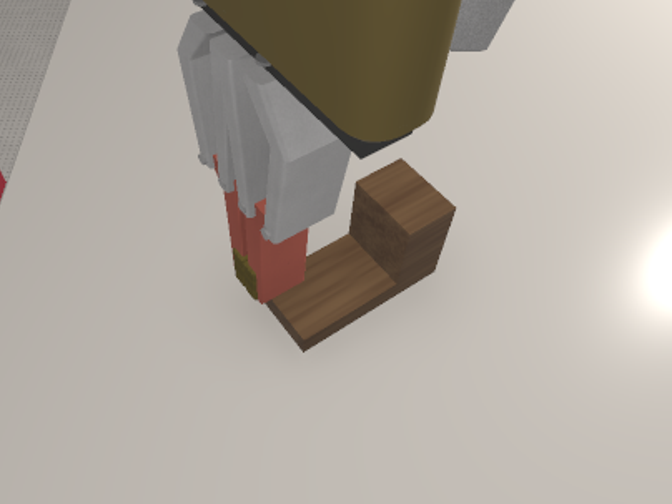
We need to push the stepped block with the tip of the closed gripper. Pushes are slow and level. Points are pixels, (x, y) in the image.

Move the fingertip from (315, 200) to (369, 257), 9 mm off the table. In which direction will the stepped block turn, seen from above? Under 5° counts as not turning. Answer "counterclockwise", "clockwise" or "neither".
neither
